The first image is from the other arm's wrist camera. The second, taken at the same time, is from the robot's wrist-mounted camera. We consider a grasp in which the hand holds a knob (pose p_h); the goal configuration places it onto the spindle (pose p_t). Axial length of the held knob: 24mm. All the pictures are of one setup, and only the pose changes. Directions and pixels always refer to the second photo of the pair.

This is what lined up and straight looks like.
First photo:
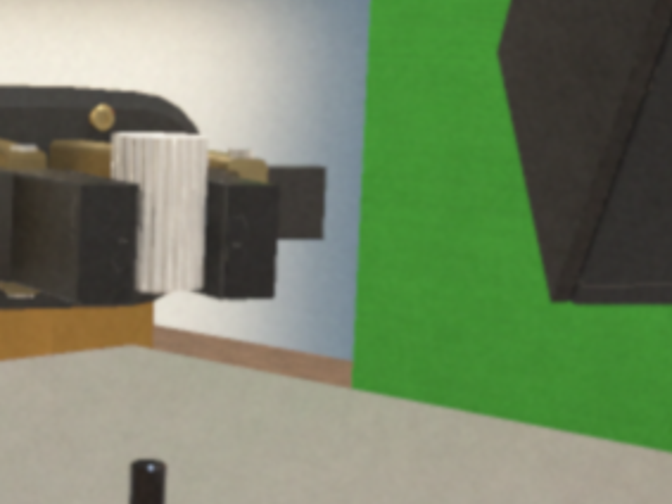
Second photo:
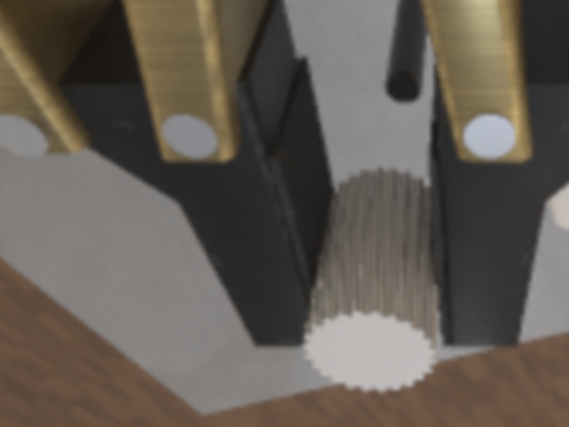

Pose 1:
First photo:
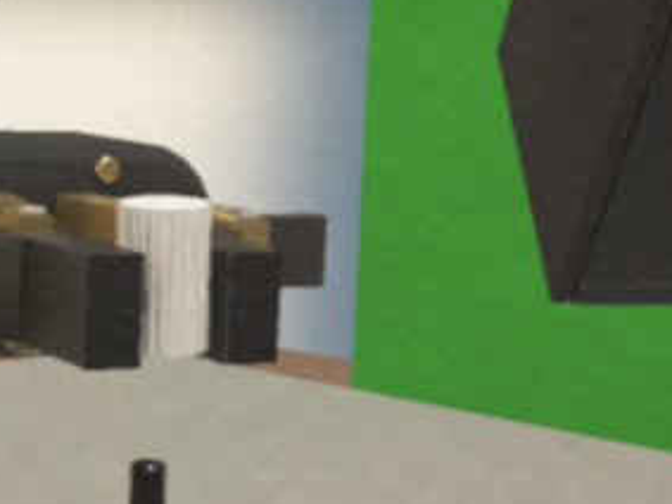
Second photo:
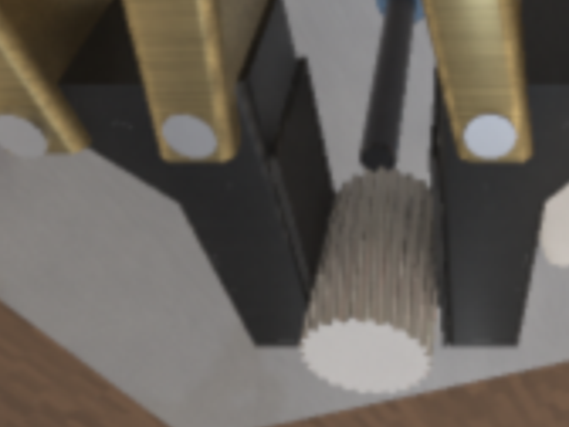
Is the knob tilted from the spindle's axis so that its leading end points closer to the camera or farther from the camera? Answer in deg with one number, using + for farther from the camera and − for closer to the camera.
-3.1

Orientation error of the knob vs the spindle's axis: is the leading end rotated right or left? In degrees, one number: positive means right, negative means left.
1.7
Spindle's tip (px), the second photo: (377, 160)
